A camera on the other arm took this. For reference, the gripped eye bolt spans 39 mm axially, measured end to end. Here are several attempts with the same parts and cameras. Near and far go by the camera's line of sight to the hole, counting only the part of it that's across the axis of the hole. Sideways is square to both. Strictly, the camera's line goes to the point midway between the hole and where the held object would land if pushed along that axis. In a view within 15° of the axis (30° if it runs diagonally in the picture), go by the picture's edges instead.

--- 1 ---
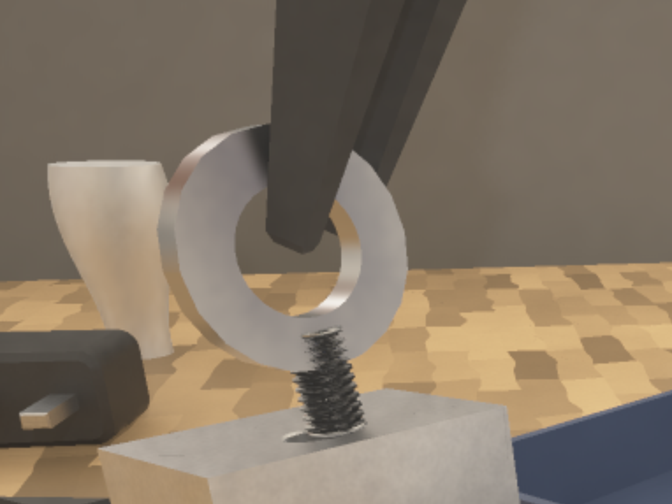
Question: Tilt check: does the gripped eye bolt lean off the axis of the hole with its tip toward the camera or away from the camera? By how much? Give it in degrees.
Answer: away, 2°
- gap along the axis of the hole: 0.4 mm

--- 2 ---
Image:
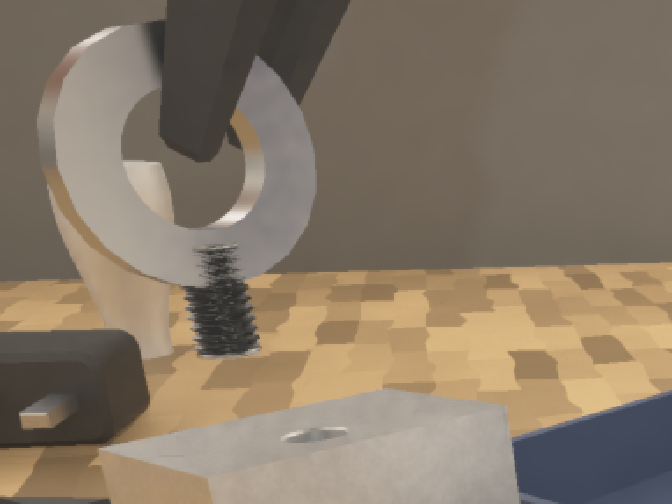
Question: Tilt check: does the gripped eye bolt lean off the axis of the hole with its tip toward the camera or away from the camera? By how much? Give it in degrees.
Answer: away, 3°
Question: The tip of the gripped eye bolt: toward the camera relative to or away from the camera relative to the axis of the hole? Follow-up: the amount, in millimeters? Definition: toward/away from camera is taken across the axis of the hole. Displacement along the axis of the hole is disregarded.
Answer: toward, 0.9 mm
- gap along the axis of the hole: 12.1 mm

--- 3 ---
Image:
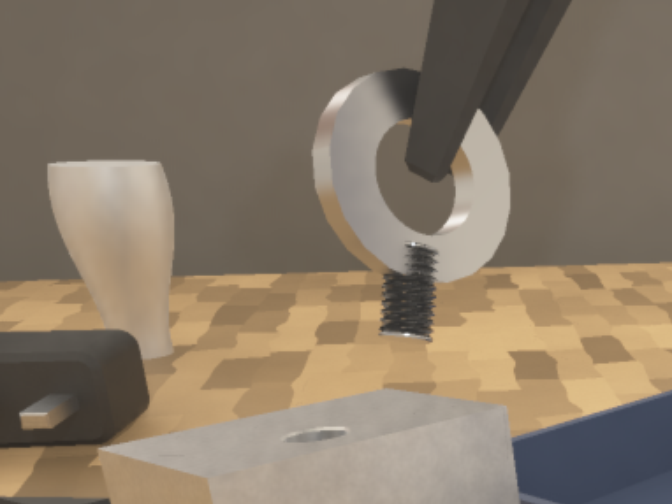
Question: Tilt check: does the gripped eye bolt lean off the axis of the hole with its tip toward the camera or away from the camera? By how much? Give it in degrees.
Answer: toward, 14°
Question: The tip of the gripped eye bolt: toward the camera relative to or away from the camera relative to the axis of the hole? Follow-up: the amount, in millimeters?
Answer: away, 16.1 mm
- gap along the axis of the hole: 9.3 mm

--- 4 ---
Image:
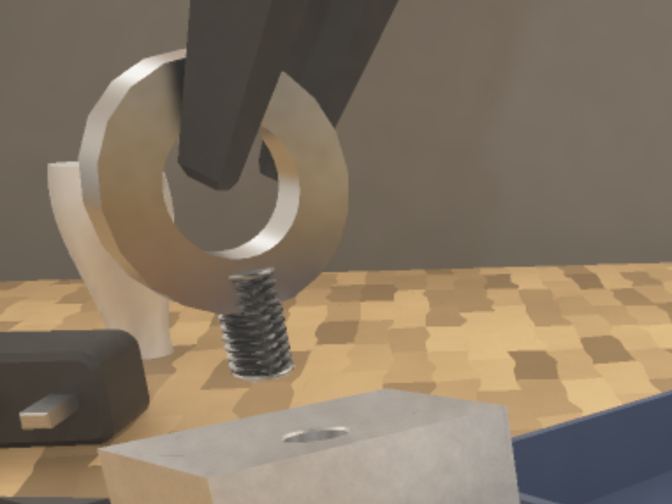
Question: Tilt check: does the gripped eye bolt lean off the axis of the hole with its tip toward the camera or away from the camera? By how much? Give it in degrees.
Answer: away, 12°
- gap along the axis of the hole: 9.2 mm

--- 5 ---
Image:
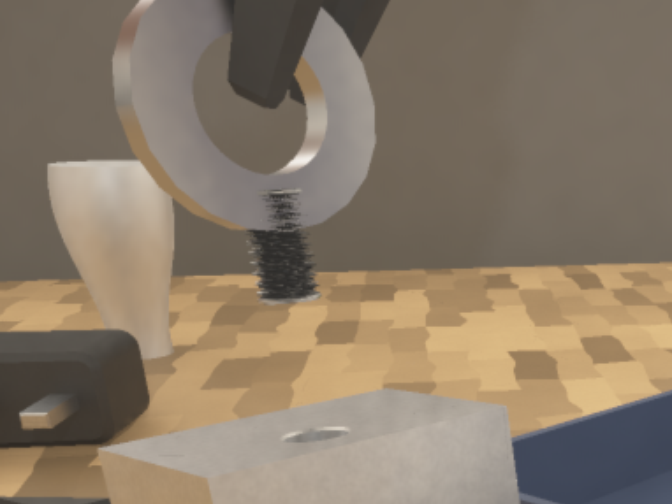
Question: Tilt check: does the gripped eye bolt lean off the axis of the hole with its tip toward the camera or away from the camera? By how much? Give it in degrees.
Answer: 0°
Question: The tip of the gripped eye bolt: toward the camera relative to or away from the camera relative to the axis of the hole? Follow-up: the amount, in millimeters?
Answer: 0.0 mm
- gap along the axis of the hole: 18.0 mm

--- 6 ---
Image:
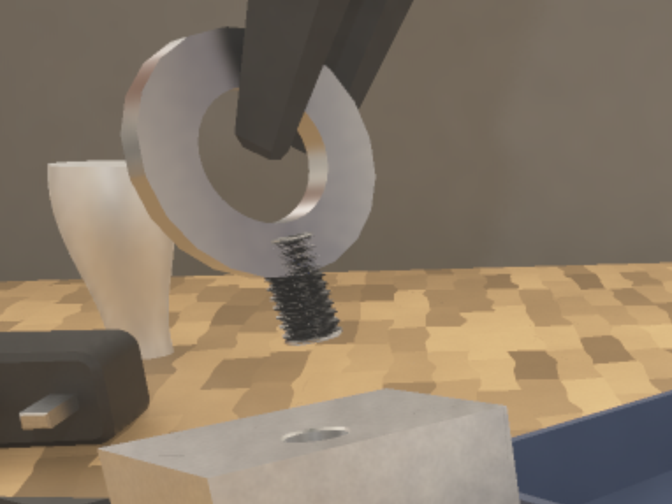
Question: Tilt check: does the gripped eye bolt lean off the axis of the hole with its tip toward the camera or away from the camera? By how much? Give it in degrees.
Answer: away, 1°
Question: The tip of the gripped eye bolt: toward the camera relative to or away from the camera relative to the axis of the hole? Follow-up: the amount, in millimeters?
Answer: away, 5.1 mm
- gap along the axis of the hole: 12.1 mm
